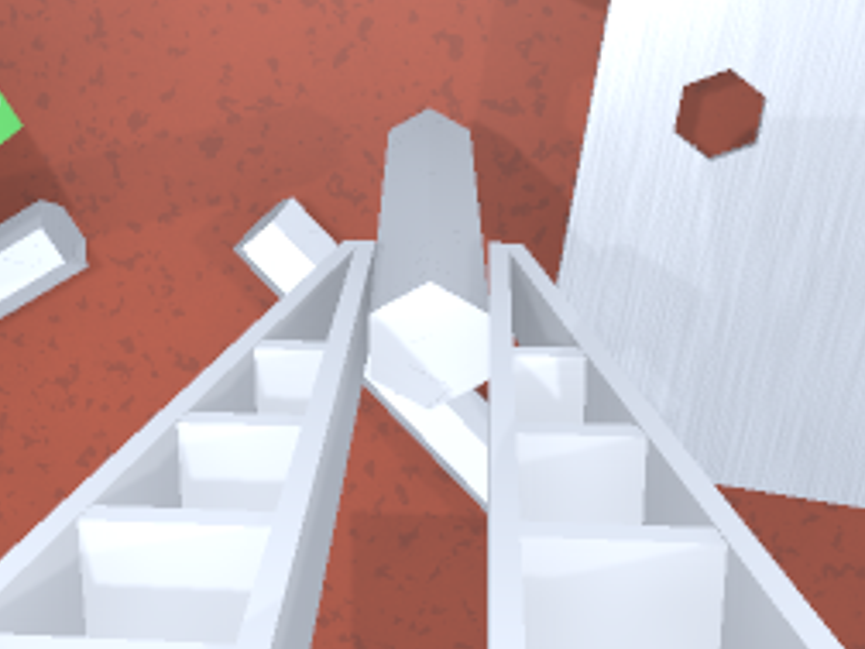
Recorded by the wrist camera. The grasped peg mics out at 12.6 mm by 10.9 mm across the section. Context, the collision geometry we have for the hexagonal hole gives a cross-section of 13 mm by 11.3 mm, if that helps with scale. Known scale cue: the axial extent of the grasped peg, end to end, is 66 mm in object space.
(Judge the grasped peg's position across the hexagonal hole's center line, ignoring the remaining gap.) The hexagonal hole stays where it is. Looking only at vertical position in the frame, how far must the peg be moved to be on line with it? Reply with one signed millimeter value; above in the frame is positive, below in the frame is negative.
+5.1 mm

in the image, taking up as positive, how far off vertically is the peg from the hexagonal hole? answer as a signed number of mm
-5.1 mm

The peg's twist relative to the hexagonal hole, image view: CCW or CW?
CCW

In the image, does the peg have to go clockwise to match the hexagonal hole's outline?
Yes.

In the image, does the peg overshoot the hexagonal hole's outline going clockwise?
No.

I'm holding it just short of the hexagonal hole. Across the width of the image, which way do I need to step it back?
To the right.

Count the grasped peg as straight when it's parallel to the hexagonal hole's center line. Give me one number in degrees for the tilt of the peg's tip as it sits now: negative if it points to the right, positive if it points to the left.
+2°

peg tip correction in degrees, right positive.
2

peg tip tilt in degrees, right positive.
-2
